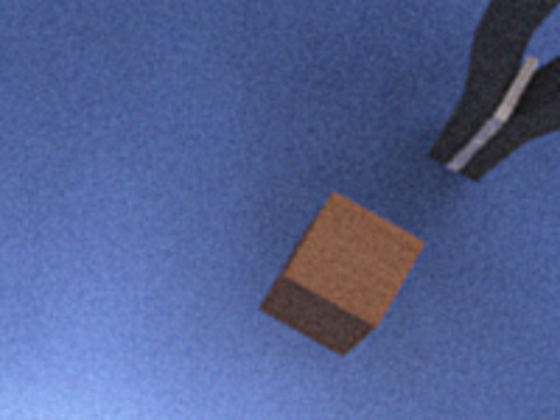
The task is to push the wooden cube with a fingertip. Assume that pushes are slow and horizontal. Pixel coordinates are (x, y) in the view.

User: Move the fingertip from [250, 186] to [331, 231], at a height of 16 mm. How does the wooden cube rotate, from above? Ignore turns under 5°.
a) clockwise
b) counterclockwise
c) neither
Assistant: a
